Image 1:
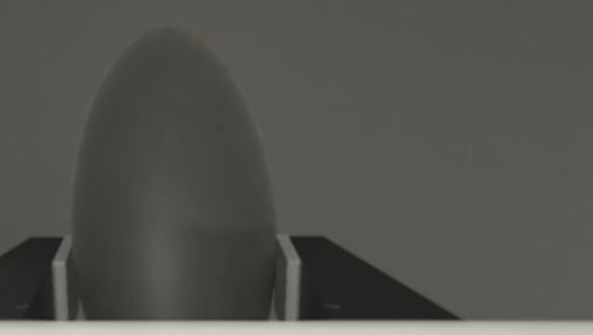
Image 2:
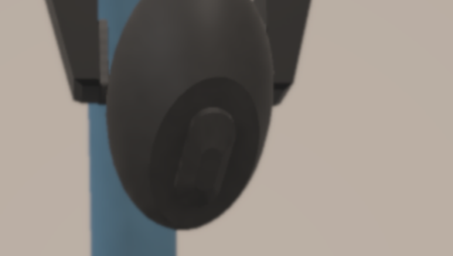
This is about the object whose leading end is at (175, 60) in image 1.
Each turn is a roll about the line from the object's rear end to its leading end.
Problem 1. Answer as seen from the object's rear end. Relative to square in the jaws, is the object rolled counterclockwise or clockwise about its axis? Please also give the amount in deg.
10° counterclockwise
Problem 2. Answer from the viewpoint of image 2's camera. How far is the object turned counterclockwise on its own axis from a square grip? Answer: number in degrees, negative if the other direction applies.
-10
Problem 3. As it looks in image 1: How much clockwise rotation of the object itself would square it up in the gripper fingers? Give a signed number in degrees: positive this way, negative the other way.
10
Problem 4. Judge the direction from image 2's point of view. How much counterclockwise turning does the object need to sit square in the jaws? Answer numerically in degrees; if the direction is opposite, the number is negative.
10
